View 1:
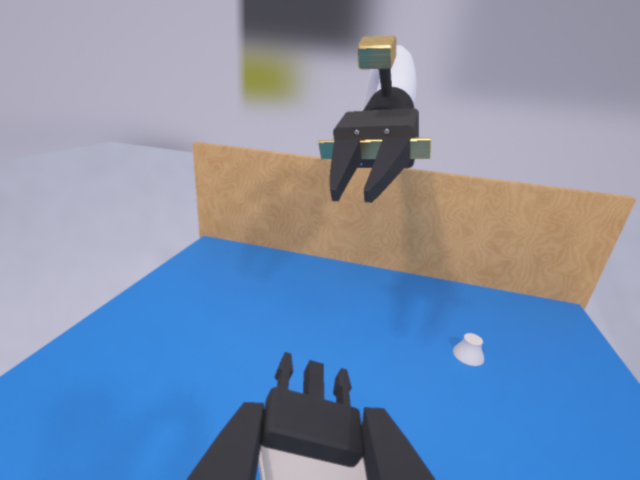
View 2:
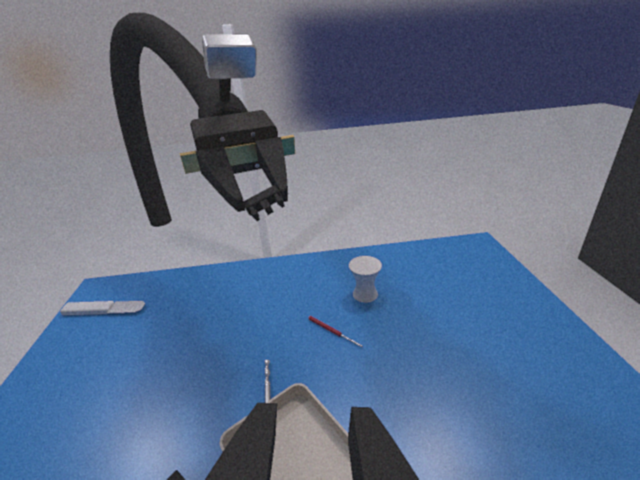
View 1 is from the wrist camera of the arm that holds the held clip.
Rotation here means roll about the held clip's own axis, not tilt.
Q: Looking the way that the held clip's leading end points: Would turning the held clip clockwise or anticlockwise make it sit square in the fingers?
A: Anticlockwise
